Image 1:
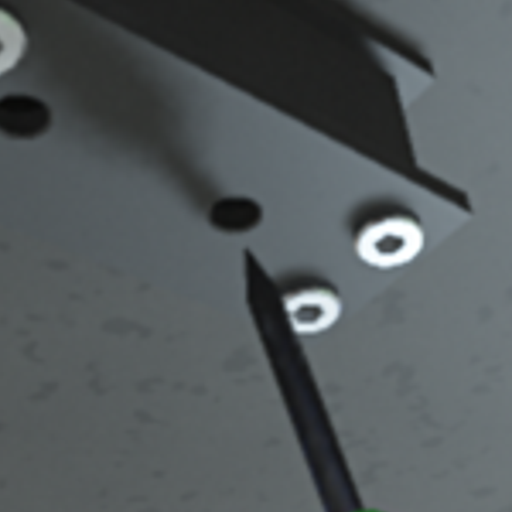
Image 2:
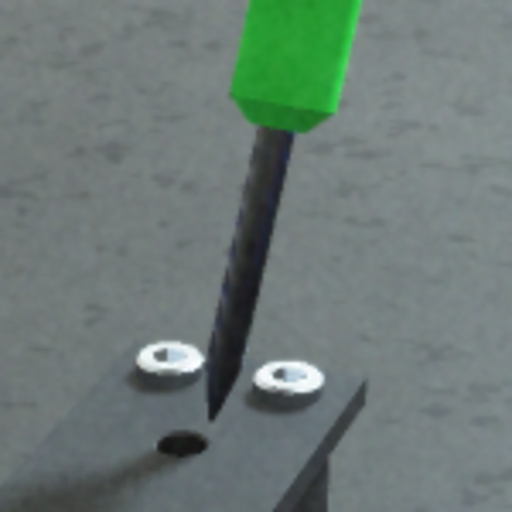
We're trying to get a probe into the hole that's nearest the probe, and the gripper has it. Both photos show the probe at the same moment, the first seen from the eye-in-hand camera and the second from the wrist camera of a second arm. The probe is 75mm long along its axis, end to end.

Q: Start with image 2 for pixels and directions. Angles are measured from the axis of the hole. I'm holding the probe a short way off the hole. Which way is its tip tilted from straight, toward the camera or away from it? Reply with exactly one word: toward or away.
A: toward
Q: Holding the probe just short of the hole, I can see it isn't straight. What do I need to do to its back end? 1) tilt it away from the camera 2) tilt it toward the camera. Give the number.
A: 2
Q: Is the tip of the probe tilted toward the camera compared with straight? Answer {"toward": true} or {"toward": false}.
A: {"toward": true}
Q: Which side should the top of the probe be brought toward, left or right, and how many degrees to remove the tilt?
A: Left, 11°
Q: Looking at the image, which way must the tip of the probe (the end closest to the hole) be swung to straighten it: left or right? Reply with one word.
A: right
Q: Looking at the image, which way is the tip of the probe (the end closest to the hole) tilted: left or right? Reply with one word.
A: left
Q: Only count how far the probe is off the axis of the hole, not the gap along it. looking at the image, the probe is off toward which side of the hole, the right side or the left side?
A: the right side
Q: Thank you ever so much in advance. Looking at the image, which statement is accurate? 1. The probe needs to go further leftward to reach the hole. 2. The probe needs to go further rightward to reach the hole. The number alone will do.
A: 1
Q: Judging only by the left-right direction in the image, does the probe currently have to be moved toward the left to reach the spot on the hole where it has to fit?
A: Yes
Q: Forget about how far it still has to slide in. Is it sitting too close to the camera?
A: No
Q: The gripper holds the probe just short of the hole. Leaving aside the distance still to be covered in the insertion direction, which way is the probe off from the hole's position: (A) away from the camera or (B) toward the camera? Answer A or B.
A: A
